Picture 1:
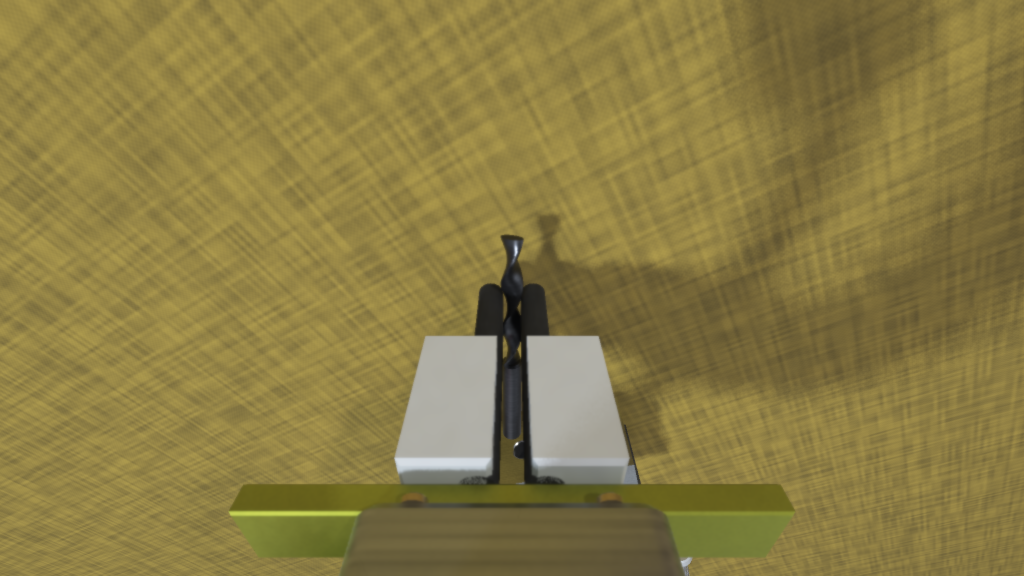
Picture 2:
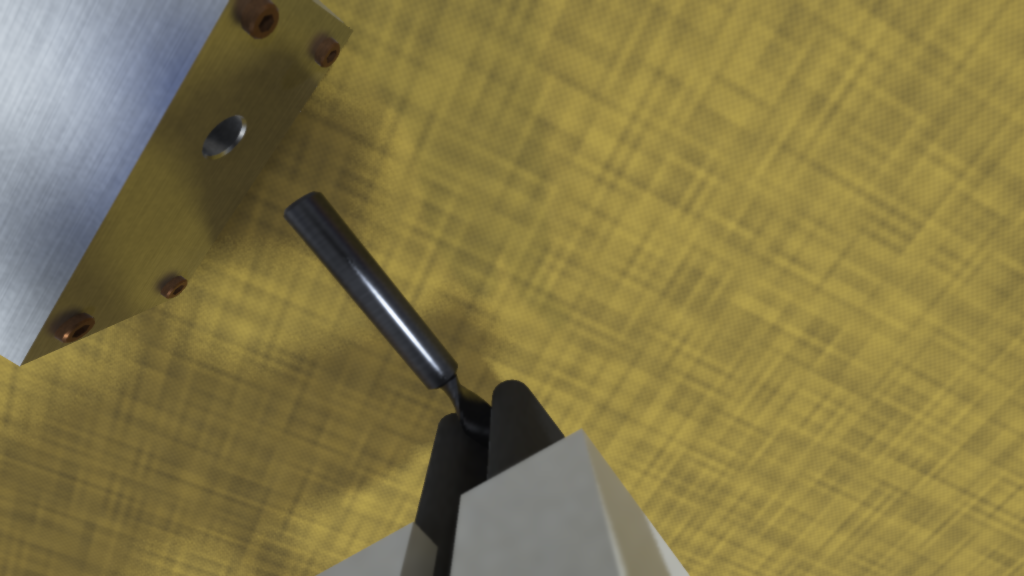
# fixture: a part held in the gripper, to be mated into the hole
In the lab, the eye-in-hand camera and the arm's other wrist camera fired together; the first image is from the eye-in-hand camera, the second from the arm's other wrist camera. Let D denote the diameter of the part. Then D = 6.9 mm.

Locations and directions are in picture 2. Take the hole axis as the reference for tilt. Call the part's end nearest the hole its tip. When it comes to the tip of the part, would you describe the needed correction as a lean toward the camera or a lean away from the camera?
Away
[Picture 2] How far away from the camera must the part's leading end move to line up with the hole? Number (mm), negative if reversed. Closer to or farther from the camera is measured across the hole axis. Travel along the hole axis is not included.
+2.7
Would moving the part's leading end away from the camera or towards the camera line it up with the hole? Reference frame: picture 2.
away
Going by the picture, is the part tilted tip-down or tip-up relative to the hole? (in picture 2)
tip-up
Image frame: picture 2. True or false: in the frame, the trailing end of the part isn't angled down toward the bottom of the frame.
False
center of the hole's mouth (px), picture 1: (522, 449)
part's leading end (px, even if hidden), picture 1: (511, 433)
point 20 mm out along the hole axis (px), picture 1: (509, 418)
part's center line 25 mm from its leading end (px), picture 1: (511, 387)
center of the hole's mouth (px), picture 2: (225, 138)
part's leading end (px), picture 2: (299, 201)
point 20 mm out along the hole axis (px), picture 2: (333, 221)
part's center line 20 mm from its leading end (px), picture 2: (381, 300)
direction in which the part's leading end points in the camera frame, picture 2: [-0.56, -0.79, -0.27]
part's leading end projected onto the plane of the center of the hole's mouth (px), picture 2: (214, 135)
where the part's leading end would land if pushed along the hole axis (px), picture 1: (521, 455)
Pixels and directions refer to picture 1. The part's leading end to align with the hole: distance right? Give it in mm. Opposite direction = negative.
+1.2
